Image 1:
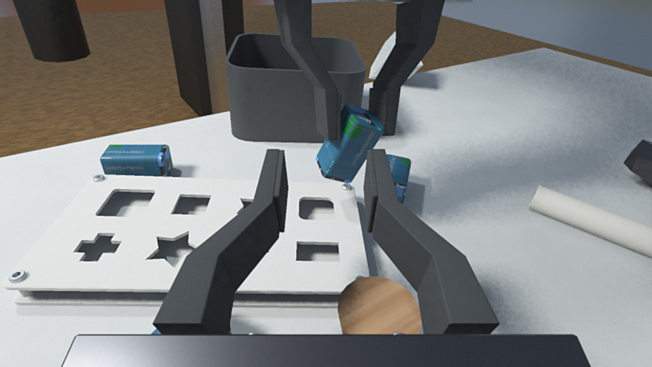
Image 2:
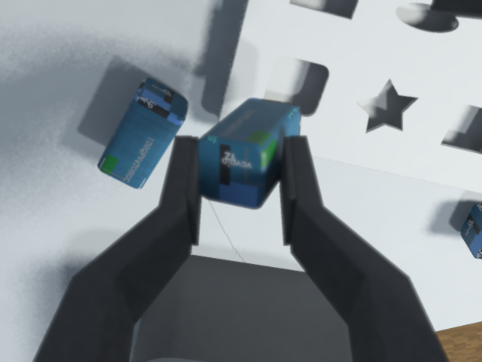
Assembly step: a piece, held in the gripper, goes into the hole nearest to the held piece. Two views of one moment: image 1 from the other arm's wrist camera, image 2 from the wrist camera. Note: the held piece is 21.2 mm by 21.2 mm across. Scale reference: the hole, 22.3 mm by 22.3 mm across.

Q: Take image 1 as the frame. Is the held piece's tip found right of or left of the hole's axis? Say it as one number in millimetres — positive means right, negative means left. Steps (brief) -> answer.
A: Leading end at (332,170), hole at (316,208)
Gap along the axis ≈ 22.7 mm
Pushed straight in, it lands at (329,200)
Its miss has a component of 12.3 px right
Scale that way ≈ 1.58 px/mm
Offset = 12.3 / 1.58 = 7.8 mm
=> 7.8
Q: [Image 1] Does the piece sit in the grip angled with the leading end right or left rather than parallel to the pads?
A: left
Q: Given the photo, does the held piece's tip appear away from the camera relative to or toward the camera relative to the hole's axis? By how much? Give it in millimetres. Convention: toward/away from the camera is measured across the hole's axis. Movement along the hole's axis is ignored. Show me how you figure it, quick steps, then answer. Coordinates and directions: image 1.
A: Image 1: leading end at (332,170), hole at (316,208)
Image 2: leading end at (271,128), hole at (295,87)
Let g be the gap along the axis, d the offset away from image 1's camera, and s the offset to the right in image 1
s ≈ 7.8 mm
In image 1 it looks 23.2 mm out along the axis: 0.77 g + 0.63 d - 0.01 s = 23.2
In image 2 it looks -11.6 mm across the axis (right is positive): -0.58 d - 0.81 s = -11.6
Solving: g = 22.8 mm, d = 9.1 mm
=> away, 9.1 mm
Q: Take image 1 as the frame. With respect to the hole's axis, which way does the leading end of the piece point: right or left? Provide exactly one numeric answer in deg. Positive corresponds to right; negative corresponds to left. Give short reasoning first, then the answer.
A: Leading end at (332,170)
30 mm back along its center line: (356,130)
If it were straight, that would be at (337,125)
The difference has a component of 20.0 px right
At about 1.79 px/mm, that's 20.0 / 1.79 = 11.2 mm
Its rear end leans asin(11.2 / 30) = 22° that way, so its leading end points left
=> -22
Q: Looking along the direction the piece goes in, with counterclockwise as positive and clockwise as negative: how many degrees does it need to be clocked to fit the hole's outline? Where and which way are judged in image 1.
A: -14°
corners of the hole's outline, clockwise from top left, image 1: (299,196), (333,197), (335,220), (298,219)
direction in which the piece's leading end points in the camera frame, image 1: [-0.44, 0.74, 0.51]
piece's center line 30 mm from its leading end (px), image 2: (241,161)
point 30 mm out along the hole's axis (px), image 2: (304,121)
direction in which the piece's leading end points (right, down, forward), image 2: [0.36, -0.43, 0.83]
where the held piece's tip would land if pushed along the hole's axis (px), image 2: (268,102)
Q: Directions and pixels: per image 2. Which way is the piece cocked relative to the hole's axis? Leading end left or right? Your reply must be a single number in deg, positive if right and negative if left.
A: 19
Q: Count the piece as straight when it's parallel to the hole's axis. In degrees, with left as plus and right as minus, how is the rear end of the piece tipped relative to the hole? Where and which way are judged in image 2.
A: +19°
